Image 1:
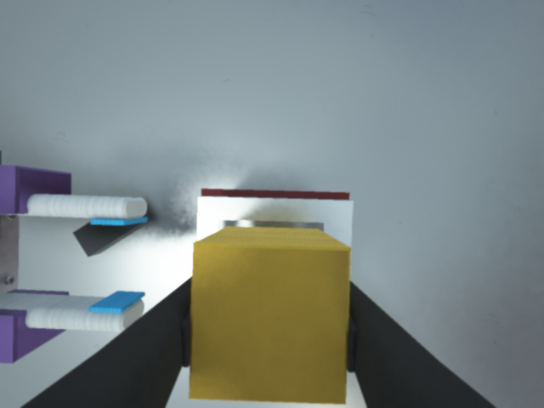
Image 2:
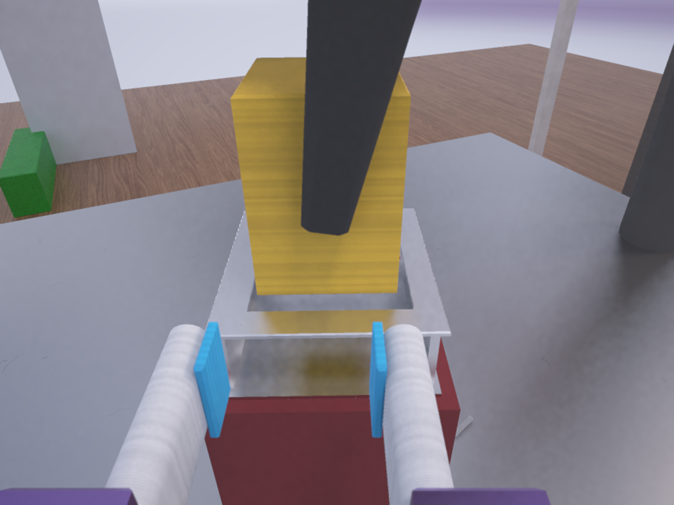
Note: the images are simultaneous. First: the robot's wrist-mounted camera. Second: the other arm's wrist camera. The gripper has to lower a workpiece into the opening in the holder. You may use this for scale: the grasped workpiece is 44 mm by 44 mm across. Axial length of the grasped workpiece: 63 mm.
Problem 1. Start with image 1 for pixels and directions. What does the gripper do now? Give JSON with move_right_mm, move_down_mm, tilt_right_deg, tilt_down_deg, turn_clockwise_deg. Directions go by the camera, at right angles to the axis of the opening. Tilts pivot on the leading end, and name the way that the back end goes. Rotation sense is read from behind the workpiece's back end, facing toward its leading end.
{"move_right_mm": -0.8, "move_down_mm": 1.0, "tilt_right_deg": 0, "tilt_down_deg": 0, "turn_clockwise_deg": 0}
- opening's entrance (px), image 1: (269, 273)
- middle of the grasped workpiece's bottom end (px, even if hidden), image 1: (271, 272)
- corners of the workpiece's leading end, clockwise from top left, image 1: (228, 227), (316, 230), (313, 317), (226, 314)
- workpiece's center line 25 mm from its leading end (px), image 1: (270, 286)
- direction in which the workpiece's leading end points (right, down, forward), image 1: [0.01, -0.01, 1.00]
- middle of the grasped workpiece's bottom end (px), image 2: (327, 256)
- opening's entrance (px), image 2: (331, 262)
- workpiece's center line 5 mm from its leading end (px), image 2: (327, 244)
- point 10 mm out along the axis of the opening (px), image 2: (330, 238)
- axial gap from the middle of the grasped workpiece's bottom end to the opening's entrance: 2.1 mm
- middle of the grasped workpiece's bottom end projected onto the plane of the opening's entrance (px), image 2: (328, 261)
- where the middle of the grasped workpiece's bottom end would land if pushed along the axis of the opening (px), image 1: (271, 271)
